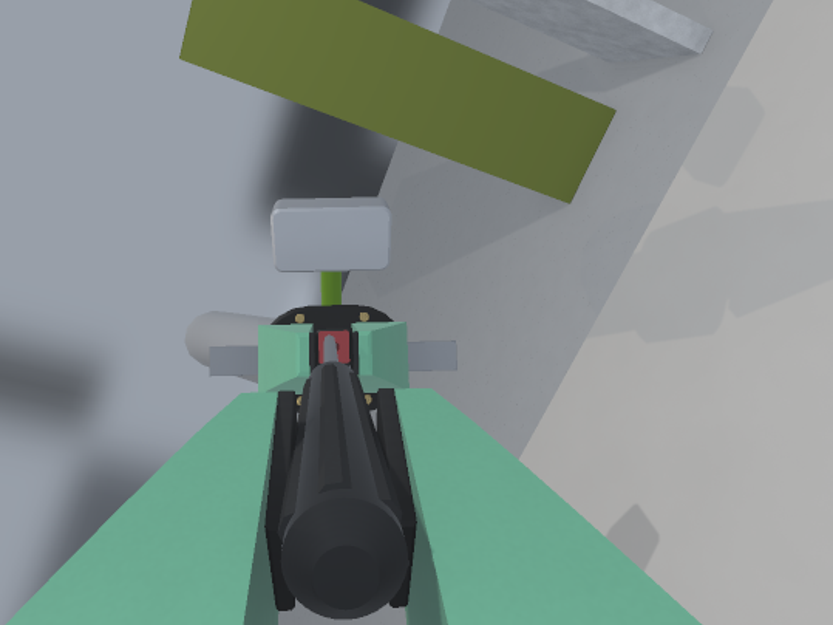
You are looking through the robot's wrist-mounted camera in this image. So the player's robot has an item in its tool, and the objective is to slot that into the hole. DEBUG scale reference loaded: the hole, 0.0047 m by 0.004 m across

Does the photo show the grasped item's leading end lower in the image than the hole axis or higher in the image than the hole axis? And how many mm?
Higher, 2 mm

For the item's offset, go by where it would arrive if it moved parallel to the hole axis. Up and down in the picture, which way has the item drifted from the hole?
Up

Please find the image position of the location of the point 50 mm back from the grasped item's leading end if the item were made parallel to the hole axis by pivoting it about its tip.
(329, 328)

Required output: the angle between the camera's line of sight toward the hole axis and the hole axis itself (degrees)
3 degrees

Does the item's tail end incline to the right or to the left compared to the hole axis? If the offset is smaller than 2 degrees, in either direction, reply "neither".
neither

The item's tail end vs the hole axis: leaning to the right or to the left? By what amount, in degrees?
Right, 1 degree

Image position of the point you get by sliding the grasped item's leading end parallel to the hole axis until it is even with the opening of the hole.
(329, 341)

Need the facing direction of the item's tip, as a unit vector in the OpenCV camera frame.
[-0.02, -0.08, 1.00]

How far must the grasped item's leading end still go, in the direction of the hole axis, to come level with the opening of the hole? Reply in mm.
Hard to tell when looking along the axis: about 1 to 24 mm. A side view would settle it.

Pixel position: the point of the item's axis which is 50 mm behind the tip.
(331, 363)

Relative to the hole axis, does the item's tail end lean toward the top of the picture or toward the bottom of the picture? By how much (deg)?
Down, 11 degrees

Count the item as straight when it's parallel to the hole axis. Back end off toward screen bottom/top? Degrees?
Toward screen bottom, 11°

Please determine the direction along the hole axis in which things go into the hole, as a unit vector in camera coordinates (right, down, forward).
[-0.01, 0.12, 0.99]

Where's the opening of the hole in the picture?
(334, 347)

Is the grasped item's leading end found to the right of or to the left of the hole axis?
Left

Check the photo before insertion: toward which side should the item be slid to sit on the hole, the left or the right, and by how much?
The right, 2 mm

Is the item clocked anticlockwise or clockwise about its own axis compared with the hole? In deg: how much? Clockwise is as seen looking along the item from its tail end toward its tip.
Unclear from this view: somewhere between 9 degrees clockwise and 24 degrees anticlockwise. I'd look again from closer, or from another side.

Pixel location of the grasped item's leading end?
(329, 340)

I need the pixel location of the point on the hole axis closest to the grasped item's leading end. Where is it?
(334, 345)

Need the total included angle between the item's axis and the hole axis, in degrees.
12 degrees
